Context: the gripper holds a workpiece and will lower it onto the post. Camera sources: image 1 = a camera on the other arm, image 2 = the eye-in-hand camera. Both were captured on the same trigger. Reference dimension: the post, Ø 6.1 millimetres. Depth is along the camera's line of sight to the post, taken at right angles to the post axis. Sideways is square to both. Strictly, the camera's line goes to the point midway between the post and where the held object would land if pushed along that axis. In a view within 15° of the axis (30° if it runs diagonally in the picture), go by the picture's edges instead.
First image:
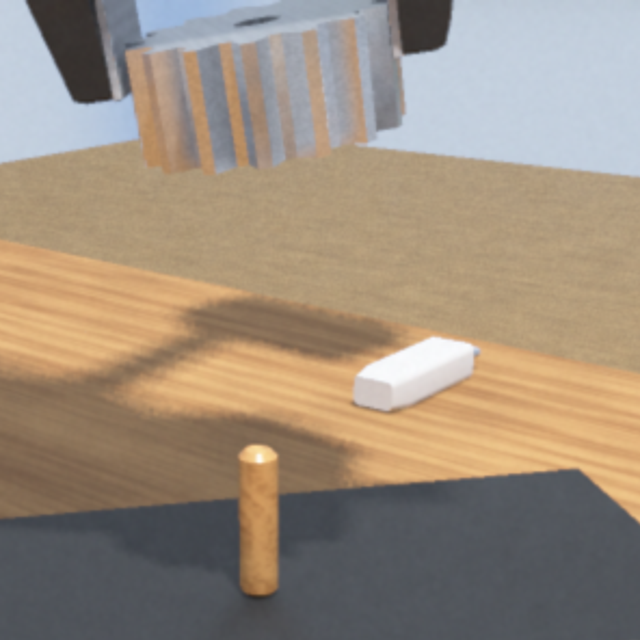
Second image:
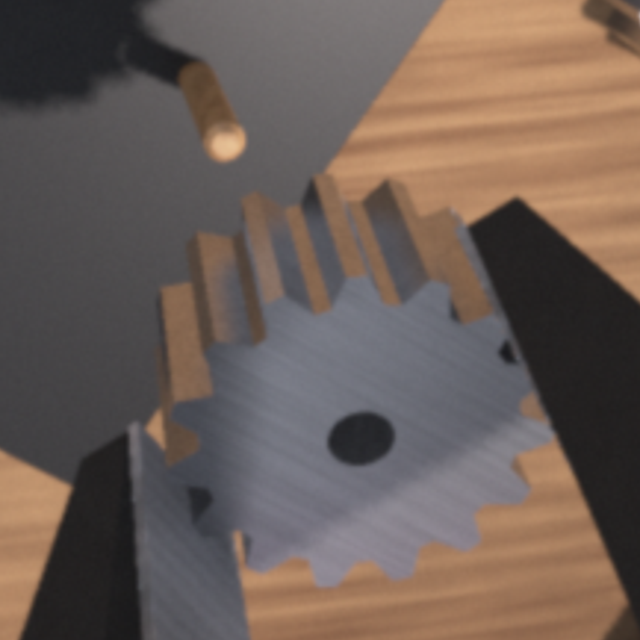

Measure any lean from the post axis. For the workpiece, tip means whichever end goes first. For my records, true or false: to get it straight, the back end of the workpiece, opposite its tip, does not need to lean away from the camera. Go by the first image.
False

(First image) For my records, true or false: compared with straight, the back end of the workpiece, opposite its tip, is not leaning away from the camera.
True

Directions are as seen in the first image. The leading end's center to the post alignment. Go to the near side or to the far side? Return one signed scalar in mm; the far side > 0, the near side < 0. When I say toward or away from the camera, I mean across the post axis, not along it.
0
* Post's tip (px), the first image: (257, 449)
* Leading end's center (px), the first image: (273, 137)
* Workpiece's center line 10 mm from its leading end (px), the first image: (262, 62)
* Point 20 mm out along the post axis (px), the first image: (256, 322)
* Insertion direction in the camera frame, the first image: [0.03, 0.88, 0.47]
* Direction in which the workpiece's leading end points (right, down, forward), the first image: [0.17, 0.84, 0.51]
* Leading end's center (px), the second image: (327, 322)
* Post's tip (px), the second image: (225, 144)
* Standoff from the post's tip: 46 mm
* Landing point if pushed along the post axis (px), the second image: (237, 131)
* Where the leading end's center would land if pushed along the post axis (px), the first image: (274, 448)

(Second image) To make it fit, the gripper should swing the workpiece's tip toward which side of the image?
Left

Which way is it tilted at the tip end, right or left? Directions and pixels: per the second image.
right
